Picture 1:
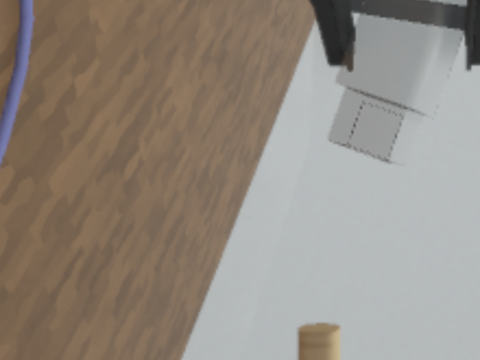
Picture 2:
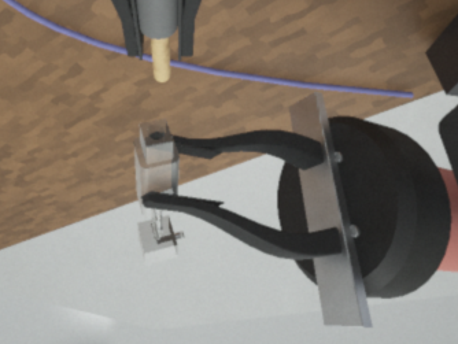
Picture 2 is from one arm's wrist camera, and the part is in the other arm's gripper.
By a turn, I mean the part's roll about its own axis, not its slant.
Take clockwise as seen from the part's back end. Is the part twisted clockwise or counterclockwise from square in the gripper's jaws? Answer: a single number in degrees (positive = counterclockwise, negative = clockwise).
-16

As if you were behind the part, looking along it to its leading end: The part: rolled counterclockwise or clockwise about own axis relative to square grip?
clockwise
